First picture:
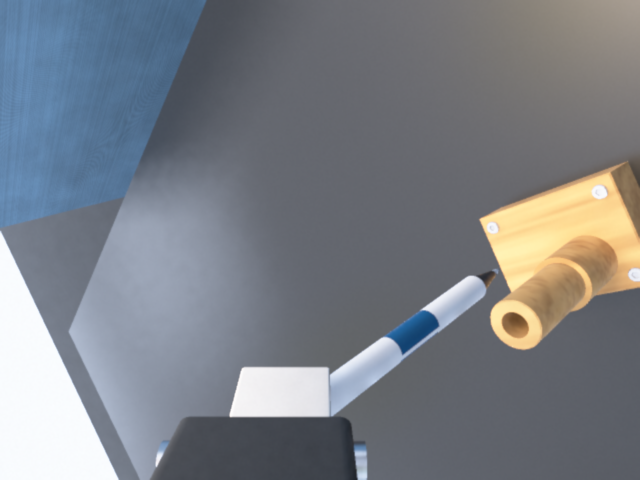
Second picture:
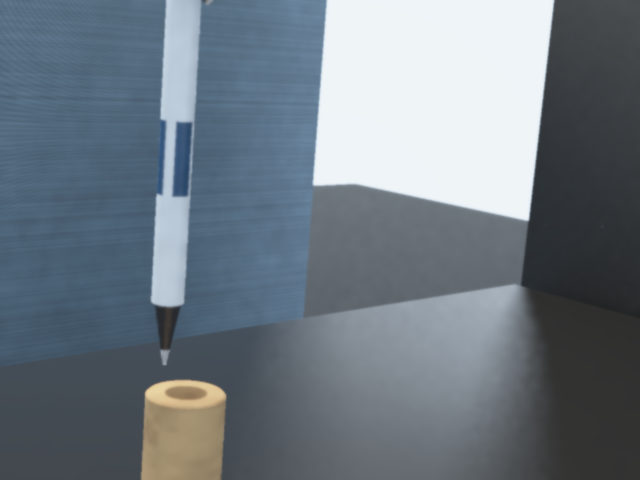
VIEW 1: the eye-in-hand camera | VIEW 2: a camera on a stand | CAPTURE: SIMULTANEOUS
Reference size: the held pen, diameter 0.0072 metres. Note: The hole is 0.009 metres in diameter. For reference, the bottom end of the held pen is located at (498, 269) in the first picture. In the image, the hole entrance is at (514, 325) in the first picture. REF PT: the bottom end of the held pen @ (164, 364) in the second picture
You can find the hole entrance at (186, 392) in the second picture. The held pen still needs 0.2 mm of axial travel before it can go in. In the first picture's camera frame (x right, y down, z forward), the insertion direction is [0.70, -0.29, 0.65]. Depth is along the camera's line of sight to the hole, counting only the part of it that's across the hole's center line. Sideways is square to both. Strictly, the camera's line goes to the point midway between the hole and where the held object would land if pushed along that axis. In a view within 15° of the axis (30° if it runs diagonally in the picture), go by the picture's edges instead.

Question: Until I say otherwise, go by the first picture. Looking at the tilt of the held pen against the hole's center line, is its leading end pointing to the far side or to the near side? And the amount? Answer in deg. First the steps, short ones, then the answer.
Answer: Leading end at (498, 269)
50 mm back along its center line: (403, 340)
If it were straight, that would be at (402, 335)
The difference has a component of 2.4 px to the far side
At about 2.75 px/mm, that's 2.4 / 2.75 = 0.9 mm
Its rear end leans asin(0.9 / 50) = 1° that way, so its leading end points to the near side
So: 1 degree to the near side

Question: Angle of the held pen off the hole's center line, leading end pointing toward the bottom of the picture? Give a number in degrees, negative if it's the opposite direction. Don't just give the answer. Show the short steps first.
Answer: Leading end at (498, 269)
50 mm back along its center line: (403, 340)
If it were straight, that would be at (402, 335)
The difference has a component of 4.5 px toward the bottom of the picture
At about 4.12 px/mm, that's 4.5 / 4.12 = 1.1 mm
Its rear end leans asin(1.1 / 50) = 1° that way, so its leading end points toward the top of the picture
So: -1
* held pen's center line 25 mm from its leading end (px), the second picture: (170, 257)
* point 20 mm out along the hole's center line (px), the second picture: (191, 300)
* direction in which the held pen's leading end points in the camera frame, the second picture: [-0.08, 0.97, 0.21]
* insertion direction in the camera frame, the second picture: [-0.08, 0.98, 0.19]
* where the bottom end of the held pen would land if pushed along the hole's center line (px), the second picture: (164, 365)
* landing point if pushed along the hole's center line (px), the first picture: (498, 269)
